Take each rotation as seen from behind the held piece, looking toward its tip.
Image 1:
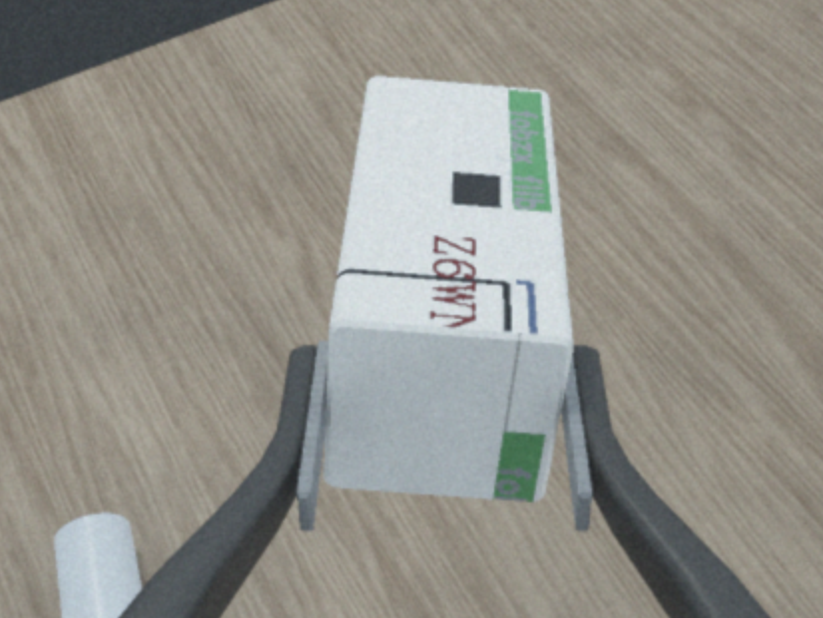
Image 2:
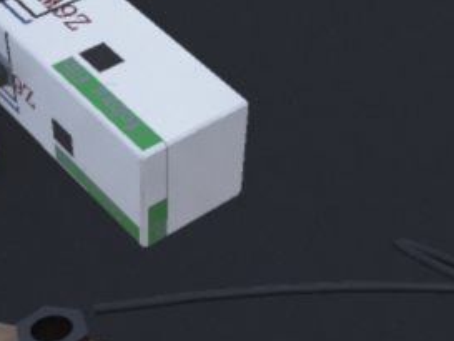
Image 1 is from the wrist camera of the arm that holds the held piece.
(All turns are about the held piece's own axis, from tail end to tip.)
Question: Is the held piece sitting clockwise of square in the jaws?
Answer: yes
